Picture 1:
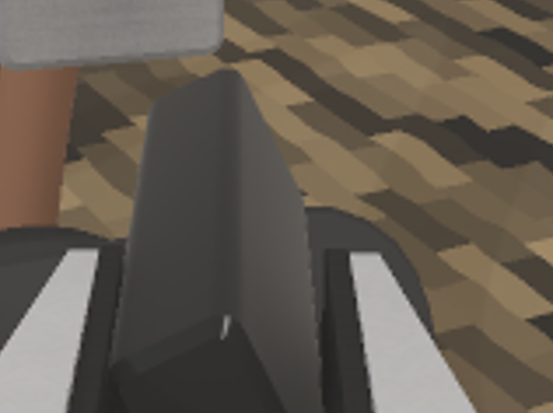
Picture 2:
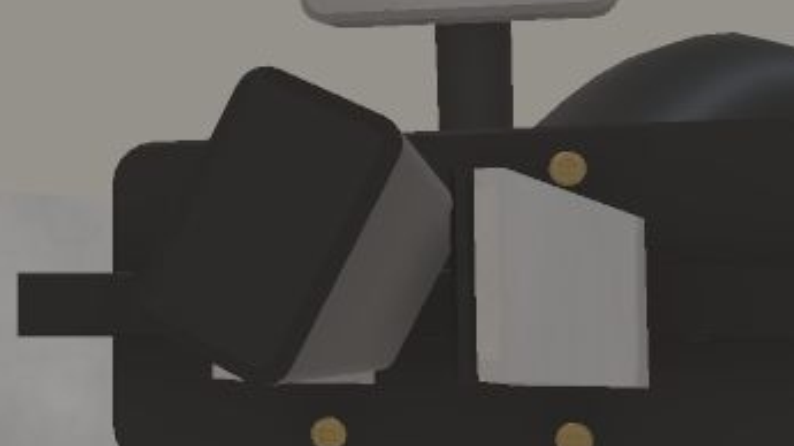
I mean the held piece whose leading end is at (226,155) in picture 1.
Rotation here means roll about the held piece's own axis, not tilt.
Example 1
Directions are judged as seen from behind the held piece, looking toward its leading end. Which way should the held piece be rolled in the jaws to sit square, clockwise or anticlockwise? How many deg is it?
27° clockwise
